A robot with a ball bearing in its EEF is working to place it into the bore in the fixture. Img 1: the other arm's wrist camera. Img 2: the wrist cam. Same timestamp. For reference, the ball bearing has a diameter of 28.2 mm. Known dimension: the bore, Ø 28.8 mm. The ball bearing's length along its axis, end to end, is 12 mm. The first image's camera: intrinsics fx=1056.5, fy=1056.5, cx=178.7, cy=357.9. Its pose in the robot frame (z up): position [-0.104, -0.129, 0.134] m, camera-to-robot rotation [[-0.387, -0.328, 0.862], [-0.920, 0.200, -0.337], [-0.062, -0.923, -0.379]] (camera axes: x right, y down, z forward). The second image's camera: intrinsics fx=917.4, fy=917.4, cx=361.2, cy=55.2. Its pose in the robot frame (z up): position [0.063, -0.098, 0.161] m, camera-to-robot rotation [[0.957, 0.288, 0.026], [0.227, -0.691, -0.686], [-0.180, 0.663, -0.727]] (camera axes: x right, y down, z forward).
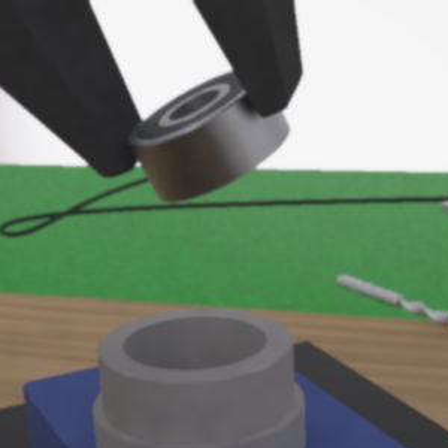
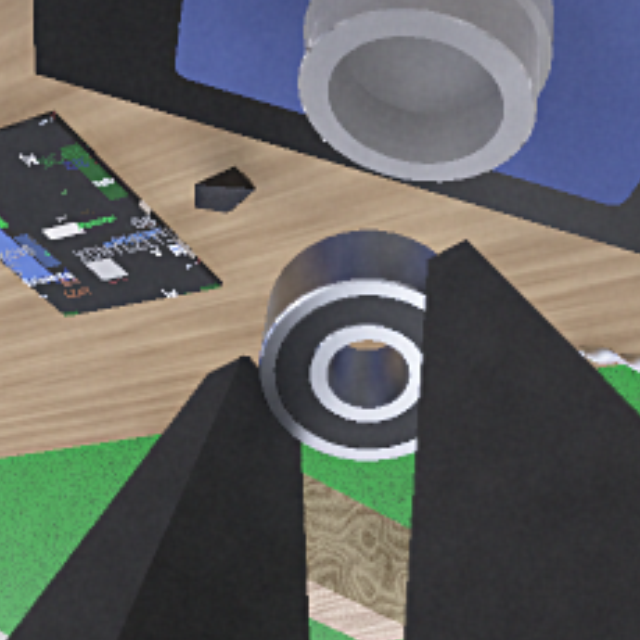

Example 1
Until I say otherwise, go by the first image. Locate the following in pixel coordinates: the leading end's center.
[223, 160]

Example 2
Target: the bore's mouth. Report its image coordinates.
[194, 341]

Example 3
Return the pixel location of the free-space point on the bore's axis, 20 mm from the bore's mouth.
[188, 244]

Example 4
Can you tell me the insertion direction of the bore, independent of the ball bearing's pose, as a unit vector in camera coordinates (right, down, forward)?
[0.06, 0.92, 0.38]

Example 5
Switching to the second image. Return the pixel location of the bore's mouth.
[414, 103]

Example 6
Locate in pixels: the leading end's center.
[367, 318]

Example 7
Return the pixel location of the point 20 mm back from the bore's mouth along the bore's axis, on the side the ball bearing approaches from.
[395, 199]

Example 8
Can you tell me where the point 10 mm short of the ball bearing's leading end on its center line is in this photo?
[368, 364]

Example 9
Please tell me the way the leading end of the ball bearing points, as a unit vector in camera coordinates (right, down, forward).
[0.00, -0.34, 0.94]

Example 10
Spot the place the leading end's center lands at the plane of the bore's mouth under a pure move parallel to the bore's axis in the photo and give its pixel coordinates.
[404, 136]

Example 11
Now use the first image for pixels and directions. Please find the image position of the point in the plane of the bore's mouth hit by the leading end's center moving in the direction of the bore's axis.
[231, 332]

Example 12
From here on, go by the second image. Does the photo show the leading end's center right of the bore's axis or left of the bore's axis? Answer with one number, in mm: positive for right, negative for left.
-1

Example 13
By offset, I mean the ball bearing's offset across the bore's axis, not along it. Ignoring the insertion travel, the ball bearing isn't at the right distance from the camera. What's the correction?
Bring it closer to the camera.

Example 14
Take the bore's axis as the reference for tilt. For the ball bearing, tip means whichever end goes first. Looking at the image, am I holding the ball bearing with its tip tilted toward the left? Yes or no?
Yes

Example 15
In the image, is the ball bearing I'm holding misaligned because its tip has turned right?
No

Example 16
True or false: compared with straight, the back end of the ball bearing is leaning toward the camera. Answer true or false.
true

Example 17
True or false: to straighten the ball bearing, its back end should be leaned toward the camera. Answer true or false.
false

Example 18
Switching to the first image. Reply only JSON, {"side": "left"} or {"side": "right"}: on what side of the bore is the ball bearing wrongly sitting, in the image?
{"side": "right"}

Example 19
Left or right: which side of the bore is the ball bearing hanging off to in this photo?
right
